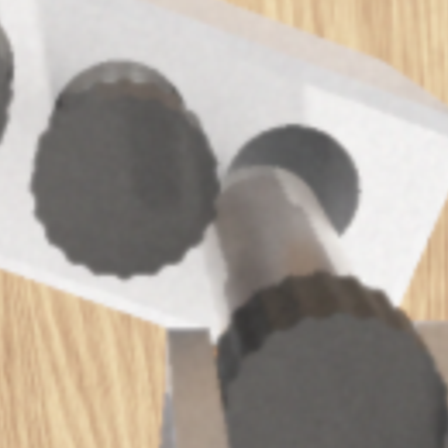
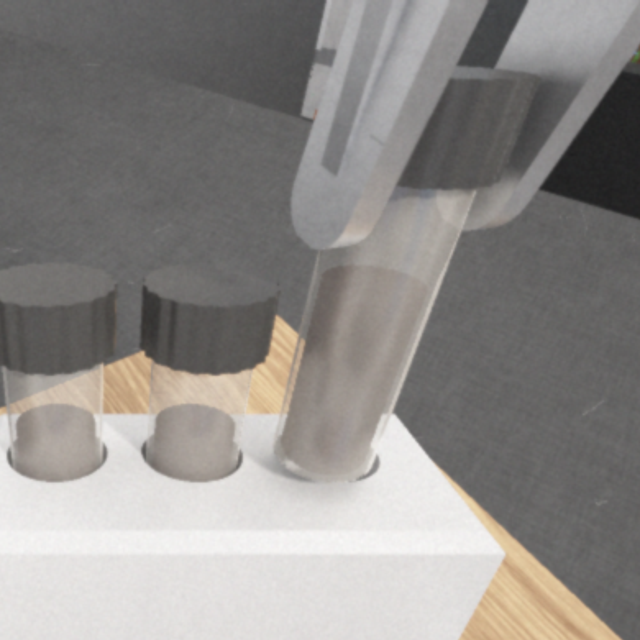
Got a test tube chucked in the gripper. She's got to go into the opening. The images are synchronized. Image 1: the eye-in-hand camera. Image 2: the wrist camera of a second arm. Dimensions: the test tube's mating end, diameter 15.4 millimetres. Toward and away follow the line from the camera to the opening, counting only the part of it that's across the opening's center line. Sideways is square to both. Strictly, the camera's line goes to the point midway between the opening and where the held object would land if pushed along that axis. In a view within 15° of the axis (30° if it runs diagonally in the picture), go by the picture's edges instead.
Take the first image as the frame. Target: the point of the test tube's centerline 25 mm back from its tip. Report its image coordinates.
[288, 301]

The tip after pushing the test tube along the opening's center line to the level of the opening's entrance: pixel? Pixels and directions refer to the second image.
[316, 468]

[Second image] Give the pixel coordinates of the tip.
[319, 456]

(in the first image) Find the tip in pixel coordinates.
[257, 223]

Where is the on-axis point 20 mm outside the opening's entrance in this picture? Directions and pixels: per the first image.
[320, 239]

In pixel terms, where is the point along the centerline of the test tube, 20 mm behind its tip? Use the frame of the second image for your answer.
[355, 340]

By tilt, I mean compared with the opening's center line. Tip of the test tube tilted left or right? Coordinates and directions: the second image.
Left

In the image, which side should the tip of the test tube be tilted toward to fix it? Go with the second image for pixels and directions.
Right

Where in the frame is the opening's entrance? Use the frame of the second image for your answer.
[326, 452]

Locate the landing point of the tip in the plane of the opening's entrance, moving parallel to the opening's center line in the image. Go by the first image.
[255, 218]

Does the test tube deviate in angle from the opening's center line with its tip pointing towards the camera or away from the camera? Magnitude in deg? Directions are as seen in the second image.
1.7° away

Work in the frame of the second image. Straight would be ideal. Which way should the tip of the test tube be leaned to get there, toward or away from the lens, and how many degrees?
Toward the lens, 1.7°

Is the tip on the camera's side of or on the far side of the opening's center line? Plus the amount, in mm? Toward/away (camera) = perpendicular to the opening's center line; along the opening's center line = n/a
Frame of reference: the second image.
5.5 mm to the camera's side

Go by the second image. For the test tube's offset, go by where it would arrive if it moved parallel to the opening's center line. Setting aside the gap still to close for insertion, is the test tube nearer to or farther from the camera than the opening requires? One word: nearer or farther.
nearer

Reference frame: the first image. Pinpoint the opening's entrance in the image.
[291, 192]
